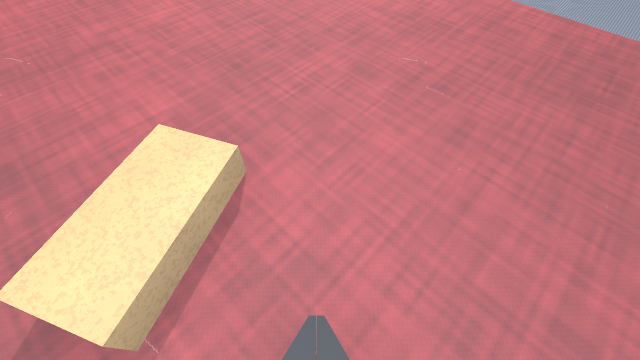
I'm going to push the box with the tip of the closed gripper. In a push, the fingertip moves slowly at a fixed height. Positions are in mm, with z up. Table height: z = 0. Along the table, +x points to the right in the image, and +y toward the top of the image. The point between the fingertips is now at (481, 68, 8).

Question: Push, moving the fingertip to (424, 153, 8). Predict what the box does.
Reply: It slides, and turns counterclockwise by about 25° (seen from above).
